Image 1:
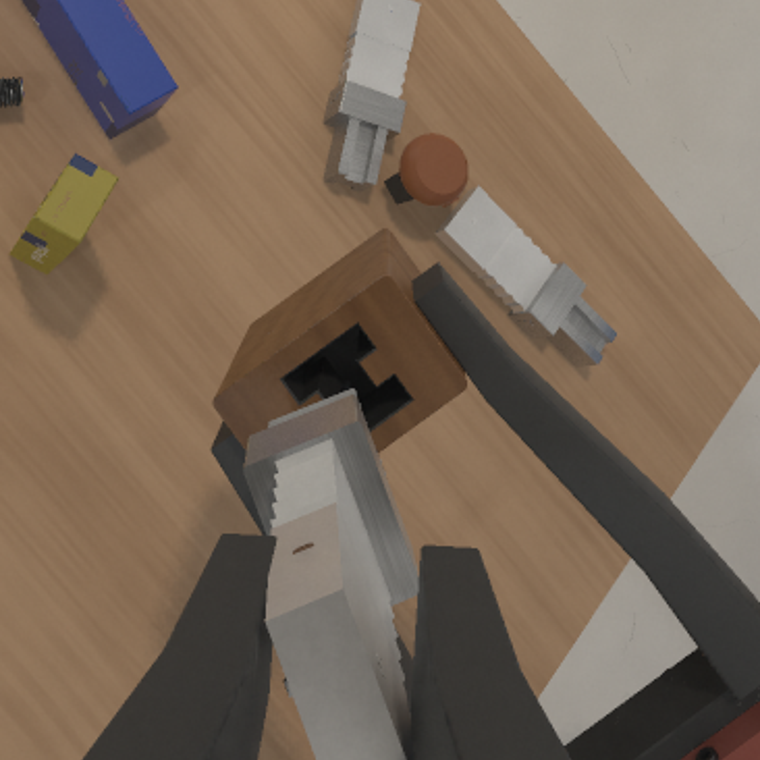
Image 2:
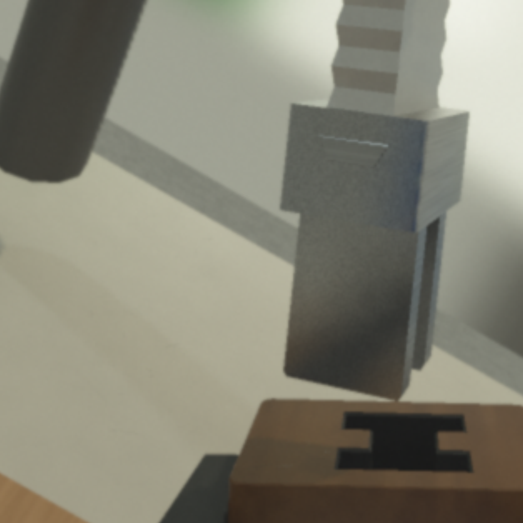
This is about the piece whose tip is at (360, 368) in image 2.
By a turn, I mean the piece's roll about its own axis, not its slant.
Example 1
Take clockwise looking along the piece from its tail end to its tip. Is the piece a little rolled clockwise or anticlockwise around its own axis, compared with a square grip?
Anticlockwise
